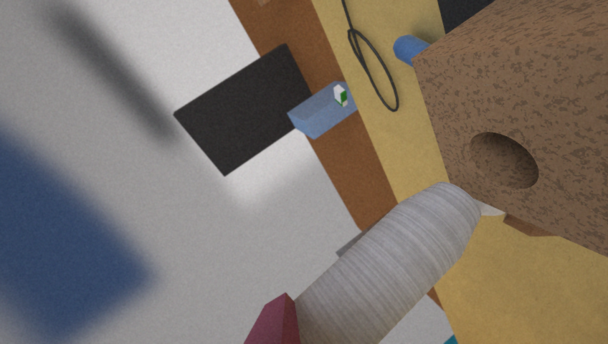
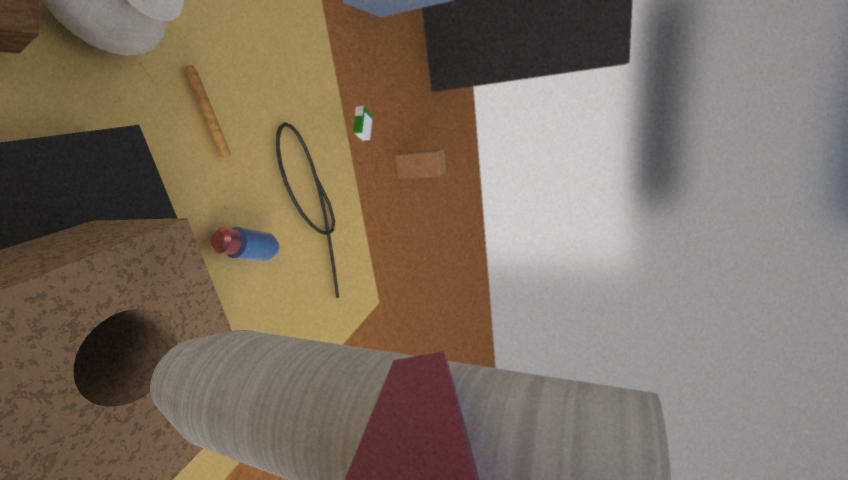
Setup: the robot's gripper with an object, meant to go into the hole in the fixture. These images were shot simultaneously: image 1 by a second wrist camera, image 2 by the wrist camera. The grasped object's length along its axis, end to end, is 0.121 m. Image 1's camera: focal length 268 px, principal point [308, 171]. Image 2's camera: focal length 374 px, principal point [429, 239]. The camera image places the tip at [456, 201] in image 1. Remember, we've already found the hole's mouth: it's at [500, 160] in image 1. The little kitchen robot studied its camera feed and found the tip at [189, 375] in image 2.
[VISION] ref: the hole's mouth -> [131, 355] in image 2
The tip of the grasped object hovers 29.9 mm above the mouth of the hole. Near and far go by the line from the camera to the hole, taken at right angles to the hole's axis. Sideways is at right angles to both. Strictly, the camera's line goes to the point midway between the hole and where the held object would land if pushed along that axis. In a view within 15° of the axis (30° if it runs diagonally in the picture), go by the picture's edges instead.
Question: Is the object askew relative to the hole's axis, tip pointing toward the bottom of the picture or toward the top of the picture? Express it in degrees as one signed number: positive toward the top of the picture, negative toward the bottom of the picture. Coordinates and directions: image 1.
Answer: 5

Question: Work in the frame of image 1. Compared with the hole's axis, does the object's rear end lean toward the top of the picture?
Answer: no

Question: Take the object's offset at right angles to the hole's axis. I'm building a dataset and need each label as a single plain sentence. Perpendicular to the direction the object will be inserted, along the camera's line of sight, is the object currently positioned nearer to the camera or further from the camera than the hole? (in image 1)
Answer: It is positioned nearer to the camera.

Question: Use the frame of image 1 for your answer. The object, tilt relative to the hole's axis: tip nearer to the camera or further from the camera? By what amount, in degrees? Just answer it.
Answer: further, 2°
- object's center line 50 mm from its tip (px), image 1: [372, 283]
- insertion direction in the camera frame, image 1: [0.81, -0.58, 0.12]
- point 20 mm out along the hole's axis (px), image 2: [173, 362]
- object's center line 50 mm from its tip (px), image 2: [318, 408]
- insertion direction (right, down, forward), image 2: [-0.94, 0.00, 0.34]
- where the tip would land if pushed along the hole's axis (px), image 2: [123, 364]
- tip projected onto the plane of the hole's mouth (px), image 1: [506, 160]
